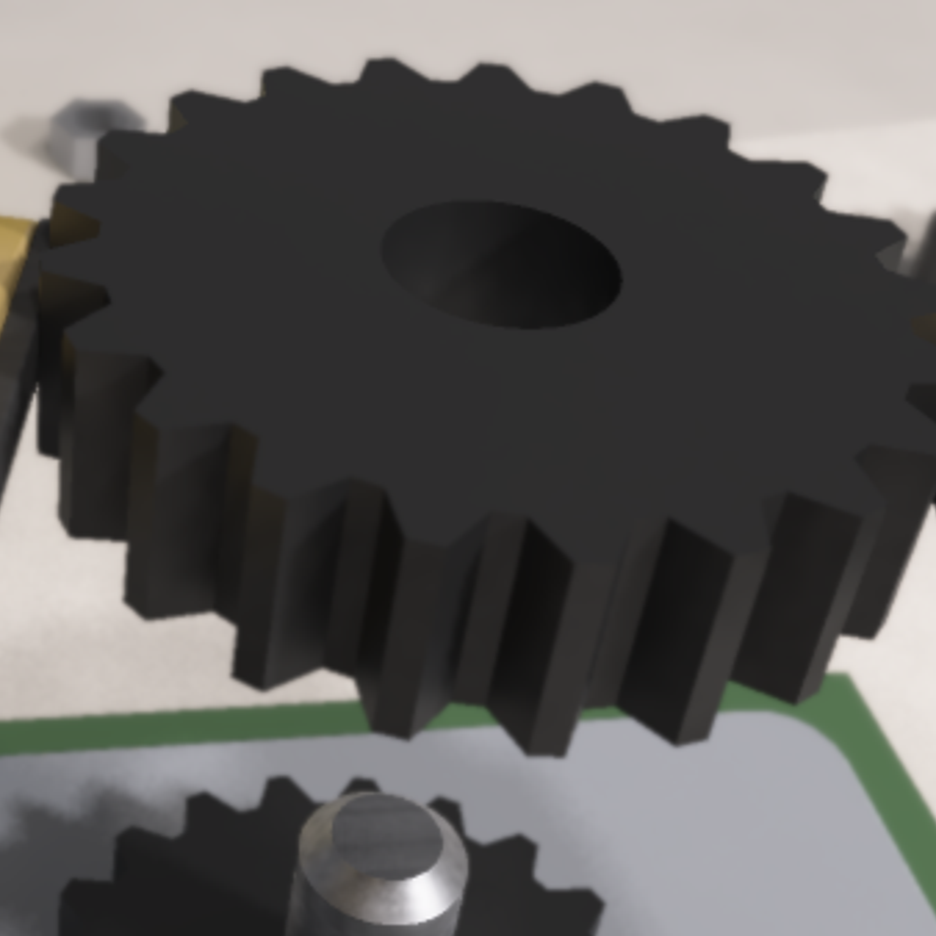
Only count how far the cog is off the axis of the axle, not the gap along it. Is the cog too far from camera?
Yes
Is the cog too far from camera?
Yes
